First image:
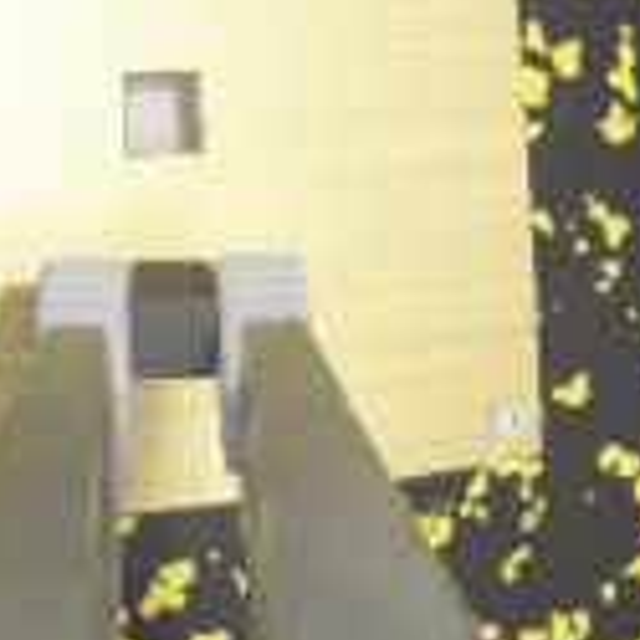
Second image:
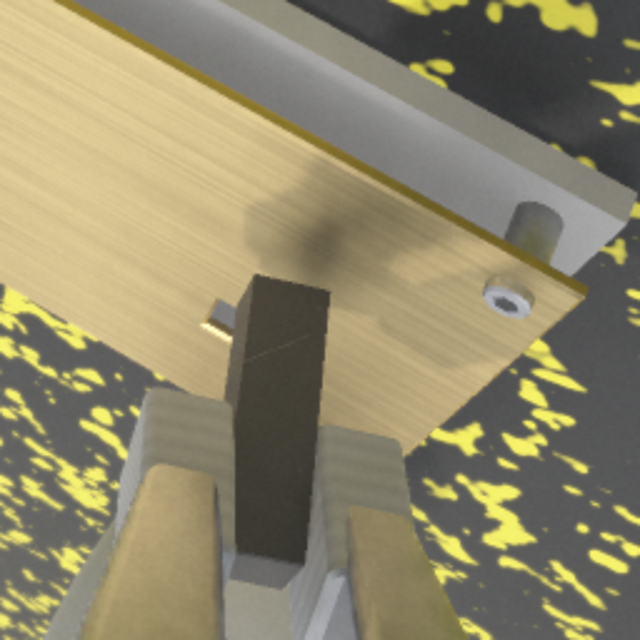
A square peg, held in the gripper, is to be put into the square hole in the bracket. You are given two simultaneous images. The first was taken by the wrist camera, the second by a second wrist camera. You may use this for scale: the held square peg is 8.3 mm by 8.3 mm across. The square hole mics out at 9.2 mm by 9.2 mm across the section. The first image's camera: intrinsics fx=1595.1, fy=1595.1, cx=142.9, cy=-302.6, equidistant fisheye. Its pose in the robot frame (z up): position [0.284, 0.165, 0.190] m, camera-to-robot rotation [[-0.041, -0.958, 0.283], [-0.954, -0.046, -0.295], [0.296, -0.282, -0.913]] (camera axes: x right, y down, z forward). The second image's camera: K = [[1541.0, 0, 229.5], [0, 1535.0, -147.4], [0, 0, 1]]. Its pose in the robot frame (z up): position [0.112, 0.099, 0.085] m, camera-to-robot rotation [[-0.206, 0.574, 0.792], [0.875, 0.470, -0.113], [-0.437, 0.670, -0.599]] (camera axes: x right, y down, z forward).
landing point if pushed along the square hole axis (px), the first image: (164, 292)
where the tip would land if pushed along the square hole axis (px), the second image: (294, 274)

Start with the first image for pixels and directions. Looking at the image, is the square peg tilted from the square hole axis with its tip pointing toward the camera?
no

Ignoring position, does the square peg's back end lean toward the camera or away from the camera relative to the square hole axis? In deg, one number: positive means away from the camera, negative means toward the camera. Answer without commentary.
-18
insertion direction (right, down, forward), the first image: [-0.30, 0.28, 0.91]
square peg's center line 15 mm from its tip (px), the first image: (173, 315)

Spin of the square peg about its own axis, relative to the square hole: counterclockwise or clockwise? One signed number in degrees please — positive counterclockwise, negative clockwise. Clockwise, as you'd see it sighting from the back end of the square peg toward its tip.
0
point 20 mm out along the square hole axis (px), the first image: (223, 105)
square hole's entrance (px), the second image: (245, 332)
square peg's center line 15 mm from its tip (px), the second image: (267, 436)
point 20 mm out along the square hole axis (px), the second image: (167, 486)
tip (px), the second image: (282, 297)
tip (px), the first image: (172, 294)
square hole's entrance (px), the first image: (164, 113)
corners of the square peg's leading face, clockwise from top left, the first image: (134, 259), (208, 257), (210, 328), (137, 330)
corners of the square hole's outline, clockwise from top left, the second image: (219, 300), (288, 340), (270, 364), (204, 326)

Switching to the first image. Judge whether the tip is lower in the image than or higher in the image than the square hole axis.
lower
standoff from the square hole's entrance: 3.0 mm

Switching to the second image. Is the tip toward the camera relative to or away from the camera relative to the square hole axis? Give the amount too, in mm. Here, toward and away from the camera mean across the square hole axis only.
20.8 mm toward

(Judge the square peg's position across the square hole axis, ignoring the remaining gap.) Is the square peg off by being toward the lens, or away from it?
Toward the lens, 20.8 mm.
